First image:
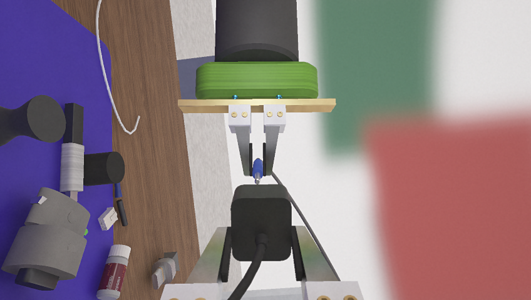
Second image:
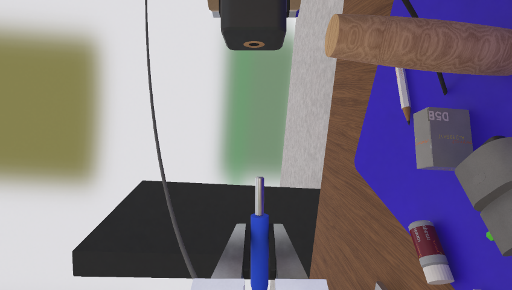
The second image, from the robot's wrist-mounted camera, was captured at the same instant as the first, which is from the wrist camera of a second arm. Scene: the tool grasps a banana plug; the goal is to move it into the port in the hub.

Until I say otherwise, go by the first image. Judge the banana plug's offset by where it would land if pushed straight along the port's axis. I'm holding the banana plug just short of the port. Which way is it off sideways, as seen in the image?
Left.
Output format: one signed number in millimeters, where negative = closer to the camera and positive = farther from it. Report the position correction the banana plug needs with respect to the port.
0.9
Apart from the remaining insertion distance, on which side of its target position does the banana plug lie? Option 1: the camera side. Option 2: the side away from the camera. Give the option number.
1
